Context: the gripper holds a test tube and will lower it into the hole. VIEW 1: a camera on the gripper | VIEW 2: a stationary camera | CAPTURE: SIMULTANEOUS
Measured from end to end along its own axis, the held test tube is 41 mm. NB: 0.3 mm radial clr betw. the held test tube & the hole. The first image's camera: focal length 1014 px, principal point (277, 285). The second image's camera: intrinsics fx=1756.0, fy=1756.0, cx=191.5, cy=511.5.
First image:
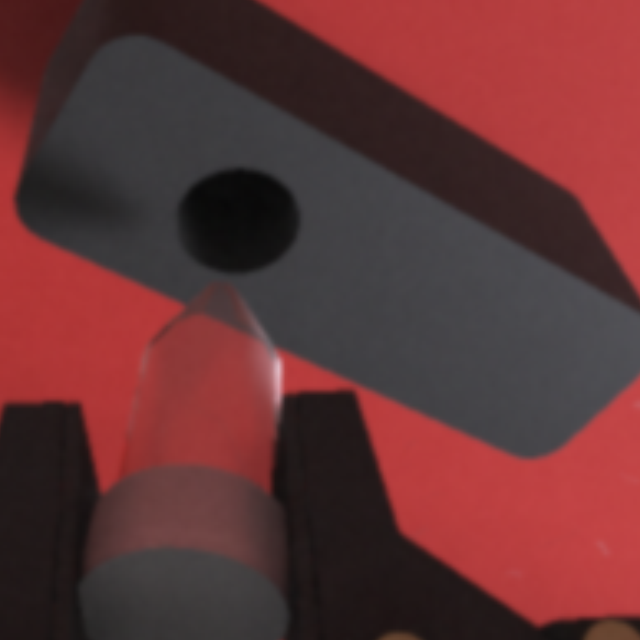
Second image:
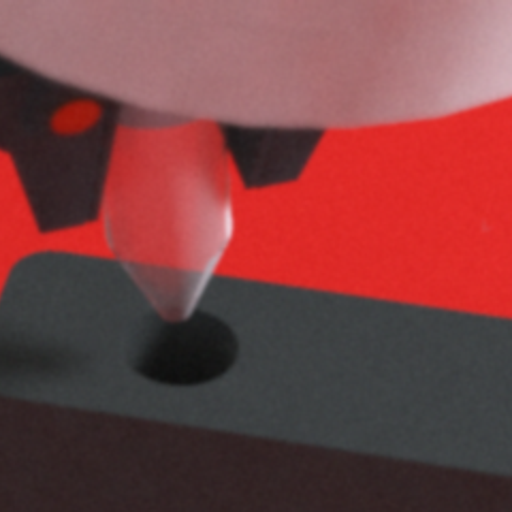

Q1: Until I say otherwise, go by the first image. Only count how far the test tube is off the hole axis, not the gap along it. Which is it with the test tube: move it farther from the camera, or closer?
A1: Move it closer to the camera, 3.4 mm.
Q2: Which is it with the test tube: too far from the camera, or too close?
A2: Too far from the camera, 3.4 mm.
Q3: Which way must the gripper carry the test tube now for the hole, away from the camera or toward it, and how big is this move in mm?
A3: Toward the camera, 3.4 mm.
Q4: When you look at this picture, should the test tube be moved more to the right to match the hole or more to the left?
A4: right
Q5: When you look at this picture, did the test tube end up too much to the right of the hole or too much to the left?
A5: left
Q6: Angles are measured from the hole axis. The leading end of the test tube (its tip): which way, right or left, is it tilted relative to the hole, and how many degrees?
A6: Right, 7°
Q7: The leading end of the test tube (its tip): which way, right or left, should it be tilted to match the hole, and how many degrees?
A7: Left, 7°
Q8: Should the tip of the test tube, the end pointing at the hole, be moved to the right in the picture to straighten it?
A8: No
